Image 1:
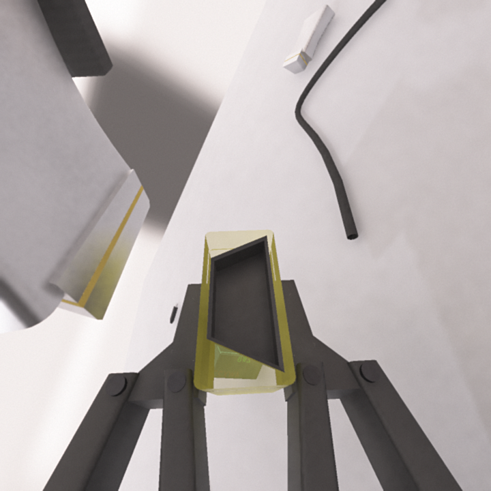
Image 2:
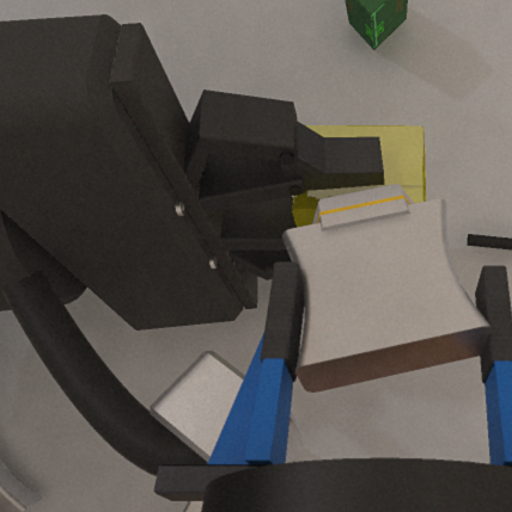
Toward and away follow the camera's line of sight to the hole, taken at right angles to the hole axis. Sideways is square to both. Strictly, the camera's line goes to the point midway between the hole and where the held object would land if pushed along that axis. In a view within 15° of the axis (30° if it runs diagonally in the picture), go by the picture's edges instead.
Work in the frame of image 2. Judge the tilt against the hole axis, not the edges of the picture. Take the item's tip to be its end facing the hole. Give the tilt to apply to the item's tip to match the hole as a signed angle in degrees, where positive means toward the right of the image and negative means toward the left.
+10.9°

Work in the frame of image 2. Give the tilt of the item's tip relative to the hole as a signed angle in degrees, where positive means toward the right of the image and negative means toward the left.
-10.9°

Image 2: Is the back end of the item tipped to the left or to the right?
right

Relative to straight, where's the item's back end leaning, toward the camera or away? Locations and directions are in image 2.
It's leaning toward the camera.

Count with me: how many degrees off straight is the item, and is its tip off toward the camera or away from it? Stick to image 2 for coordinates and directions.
8.7 degrees, away from the camera.

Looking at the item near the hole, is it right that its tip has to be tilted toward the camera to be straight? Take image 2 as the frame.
Yes

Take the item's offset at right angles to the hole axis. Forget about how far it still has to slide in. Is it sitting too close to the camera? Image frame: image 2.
Yes

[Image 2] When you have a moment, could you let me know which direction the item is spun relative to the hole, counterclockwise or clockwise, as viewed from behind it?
Counterclockwise

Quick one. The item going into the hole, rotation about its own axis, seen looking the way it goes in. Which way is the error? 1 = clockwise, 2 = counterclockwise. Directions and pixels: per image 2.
2

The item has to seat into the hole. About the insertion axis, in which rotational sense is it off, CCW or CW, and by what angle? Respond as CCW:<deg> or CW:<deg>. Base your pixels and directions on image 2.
CCW:3.7
